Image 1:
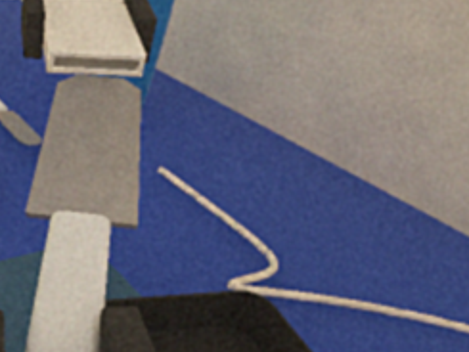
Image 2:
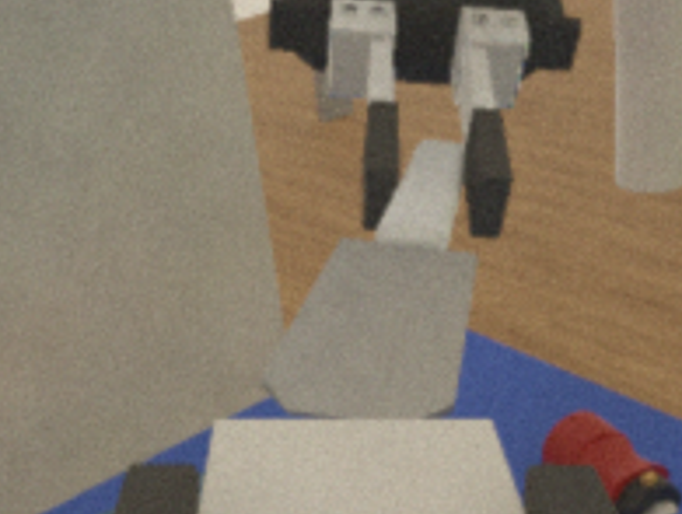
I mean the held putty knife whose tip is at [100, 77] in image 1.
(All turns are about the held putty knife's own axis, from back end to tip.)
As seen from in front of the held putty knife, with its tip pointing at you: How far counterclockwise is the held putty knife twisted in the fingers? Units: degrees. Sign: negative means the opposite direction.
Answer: 0.5
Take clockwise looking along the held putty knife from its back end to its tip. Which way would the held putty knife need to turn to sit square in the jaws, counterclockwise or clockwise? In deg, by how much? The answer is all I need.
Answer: counterclockwise, 0.5 deg
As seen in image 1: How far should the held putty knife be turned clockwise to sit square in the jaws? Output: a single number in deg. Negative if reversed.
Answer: -0.5
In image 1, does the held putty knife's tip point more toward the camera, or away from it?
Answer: away
